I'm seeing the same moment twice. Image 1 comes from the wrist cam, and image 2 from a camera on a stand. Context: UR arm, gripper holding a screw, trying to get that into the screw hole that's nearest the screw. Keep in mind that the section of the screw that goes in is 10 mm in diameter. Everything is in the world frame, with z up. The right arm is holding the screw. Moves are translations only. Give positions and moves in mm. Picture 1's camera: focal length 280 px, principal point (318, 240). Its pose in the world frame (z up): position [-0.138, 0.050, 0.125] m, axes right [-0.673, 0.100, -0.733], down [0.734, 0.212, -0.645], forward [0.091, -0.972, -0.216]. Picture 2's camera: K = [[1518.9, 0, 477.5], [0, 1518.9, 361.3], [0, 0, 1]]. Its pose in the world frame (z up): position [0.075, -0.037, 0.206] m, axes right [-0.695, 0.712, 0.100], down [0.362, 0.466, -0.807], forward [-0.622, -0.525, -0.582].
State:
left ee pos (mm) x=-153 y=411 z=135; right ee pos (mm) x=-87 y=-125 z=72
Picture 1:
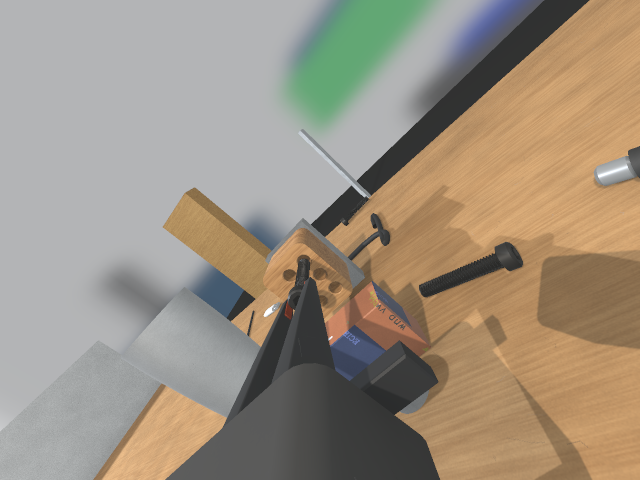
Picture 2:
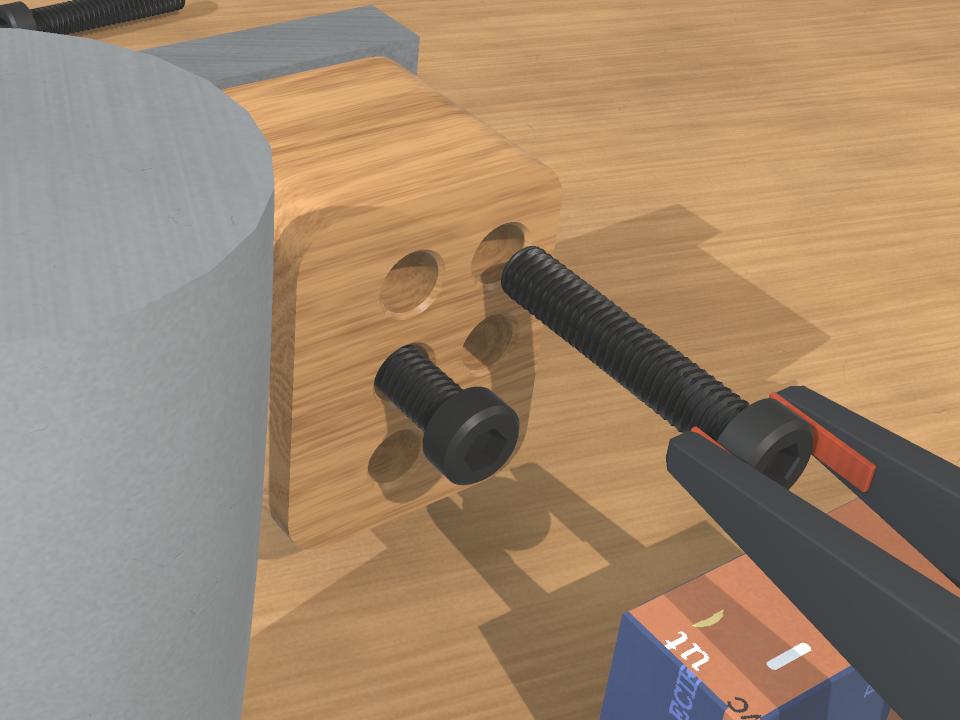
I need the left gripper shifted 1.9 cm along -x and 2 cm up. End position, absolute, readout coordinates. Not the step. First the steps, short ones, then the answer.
Now at x=-153 y=411 z=135
Move by x=-19 y=0 z=20
x: -153 - 19 = -172
y: 411 + 0 = 411
z: 135 + 20 = 155
So: x=-172 y=411 z=155

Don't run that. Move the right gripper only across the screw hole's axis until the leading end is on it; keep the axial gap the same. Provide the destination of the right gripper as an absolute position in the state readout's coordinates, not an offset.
x=-87 y=-125 z=72
